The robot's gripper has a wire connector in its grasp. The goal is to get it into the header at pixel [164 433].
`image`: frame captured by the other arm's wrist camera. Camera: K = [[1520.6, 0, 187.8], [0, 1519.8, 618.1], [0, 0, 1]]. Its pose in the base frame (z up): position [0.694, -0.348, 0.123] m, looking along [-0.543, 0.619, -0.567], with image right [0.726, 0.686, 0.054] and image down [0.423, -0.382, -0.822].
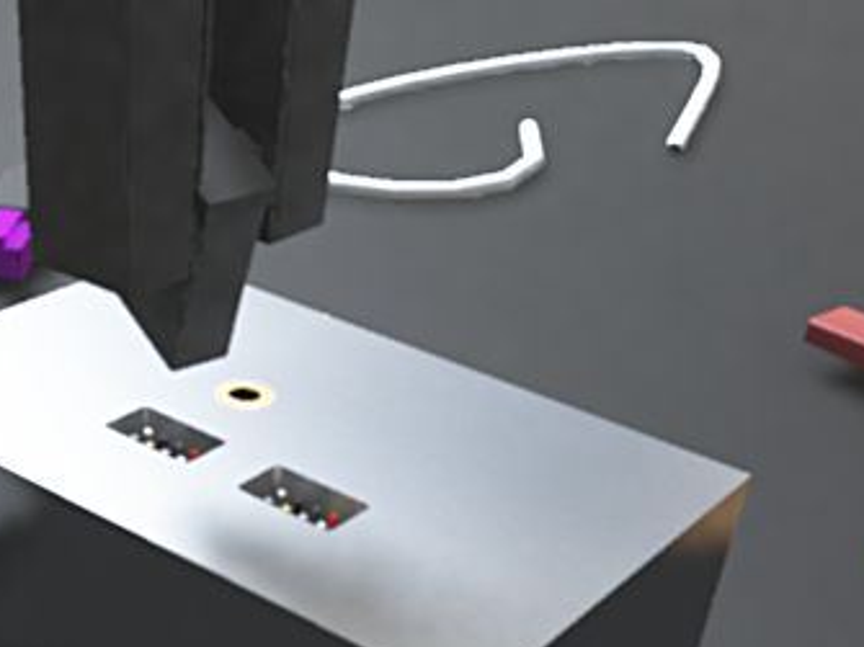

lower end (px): (171, 326)
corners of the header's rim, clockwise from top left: (100, 425), (145, 404), (230, 442), (185, 465)
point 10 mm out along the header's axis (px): (168, 357)
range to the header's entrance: 18.3 cm
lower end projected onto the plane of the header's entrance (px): (164, 465)
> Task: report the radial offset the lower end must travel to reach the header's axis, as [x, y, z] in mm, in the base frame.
[-5.4, 5.6, 0.0]
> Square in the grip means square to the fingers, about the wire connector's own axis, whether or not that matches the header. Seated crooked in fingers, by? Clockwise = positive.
+16°
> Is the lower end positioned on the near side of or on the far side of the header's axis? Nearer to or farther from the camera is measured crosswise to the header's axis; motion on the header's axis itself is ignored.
near side
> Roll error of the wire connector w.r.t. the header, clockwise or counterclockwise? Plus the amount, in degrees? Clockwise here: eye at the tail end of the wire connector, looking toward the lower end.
clockwise, 18°
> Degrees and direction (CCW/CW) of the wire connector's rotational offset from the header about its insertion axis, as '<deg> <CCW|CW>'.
18 CW
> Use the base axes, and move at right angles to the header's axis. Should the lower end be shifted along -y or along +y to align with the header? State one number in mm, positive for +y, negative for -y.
+5.6
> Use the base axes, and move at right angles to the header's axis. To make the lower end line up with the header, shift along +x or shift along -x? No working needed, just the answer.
-x
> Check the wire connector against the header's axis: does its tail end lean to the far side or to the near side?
near side
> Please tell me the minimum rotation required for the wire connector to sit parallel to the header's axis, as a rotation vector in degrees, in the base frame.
[-10, -18, 0]
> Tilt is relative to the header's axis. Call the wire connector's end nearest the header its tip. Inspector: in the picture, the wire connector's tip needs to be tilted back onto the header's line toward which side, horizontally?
Right
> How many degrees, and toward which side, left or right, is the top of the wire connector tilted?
6 degrees, right
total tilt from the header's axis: 21°
